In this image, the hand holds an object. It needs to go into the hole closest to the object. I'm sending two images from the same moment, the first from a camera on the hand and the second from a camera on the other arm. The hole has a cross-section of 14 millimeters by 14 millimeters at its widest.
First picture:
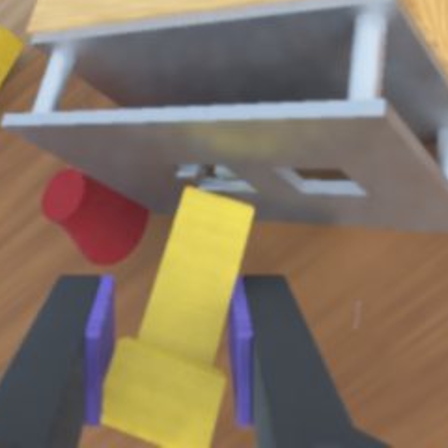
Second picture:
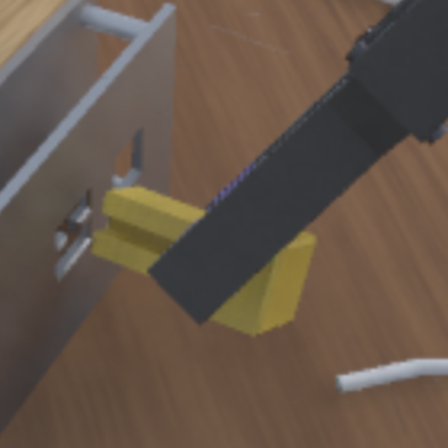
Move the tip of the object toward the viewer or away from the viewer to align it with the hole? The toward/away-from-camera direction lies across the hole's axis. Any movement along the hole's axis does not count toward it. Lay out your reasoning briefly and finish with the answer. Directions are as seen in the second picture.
The second picture: tip at [112, 218], hole at [74, 234]
The first picture: tip at [219, 203], hole at [209, 178]
Let g be the gap along the axis, d the offset away from the second picture's camera, and s the offset downward in the second picture
s ≈ -5.9 mm
In the second picture it looks 6.3 mm out along the axis: 0.94 g + 0.35 d = 6.3
In the first picture it looks 3.0 mm across the axis (right is positive): 0.98 d - 0.2 s = 3.0
Solving: g = 6.0 mm, d = 1.9 mm
Final answer: toward
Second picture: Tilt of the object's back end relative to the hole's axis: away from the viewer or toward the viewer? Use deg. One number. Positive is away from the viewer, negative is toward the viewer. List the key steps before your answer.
If it were straight, the object would be seen about 70° from end-on
It's seen about 65° from end-on
Its back end leans 70 - 65 = 5° toward the viewer, so its tip points away from the viewer
Final answer: -5
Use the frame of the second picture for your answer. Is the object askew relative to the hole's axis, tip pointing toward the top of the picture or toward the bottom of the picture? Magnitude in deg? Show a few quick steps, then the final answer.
Tip at [112, 218]
30 mm back along its center line: [239, 267]
If it were straight, that would be at [244, 263]
The difference has a component of 5.2 px toward the bottom of the picture
At about 4.96 px/mm, that's 5.2 / 4.96 = 1.0 mm
Its back end leans asin(1.0 / 30) = 2° that way, so its tip points toward the top of the picture
Final answer: up, 2°
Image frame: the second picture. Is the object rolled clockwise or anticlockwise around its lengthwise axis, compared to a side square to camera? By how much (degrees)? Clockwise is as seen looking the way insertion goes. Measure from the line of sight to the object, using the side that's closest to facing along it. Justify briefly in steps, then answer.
Across its tip, its midline runs from [104, 245] to [120, 190]
Square to the camera, that would run from [101, 245] to [123, 190]
So it's rolled about 14° anticlockwise
Final answer: anticlockwise, 14°
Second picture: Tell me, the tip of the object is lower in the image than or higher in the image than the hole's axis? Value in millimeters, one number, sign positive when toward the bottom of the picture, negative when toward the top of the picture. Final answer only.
-5.9
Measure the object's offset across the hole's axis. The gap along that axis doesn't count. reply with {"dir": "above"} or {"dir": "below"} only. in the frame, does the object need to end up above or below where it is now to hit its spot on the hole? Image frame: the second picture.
{"dir": "below"}
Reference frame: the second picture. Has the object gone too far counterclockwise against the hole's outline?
No
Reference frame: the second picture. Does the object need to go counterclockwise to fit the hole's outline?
Yes
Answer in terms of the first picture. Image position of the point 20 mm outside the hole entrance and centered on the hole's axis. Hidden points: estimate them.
[189, 278]
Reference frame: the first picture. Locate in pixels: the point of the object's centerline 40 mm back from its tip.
[153, 430]
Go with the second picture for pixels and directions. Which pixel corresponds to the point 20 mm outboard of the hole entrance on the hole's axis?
[161, 265]
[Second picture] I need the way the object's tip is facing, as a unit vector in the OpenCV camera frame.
[-0.87, -0.30, 0.39]
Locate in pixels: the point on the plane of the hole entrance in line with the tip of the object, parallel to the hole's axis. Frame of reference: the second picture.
[86, 209]
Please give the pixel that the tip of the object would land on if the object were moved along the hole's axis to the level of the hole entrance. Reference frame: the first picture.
[225, 174]
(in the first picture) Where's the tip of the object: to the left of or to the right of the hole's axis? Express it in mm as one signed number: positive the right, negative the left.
3.0
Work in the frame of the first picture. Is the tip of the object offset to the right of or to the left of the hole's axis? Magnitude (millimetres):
right, 3.0 mm
